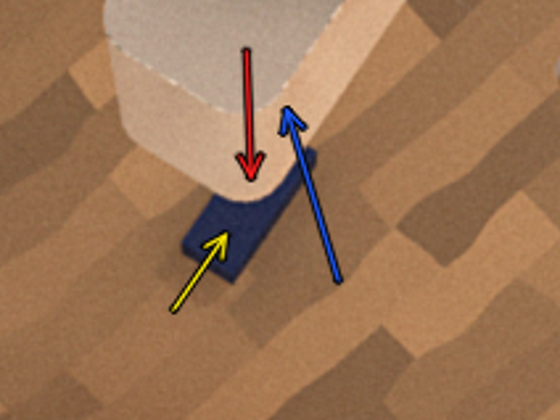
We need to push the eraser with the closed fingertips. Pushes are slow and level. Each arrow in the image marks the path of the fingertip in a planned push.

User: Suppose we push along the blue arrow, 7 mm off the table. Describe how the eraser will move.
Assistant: It slides, and turns counterclockwise by about 30° (seen from above).
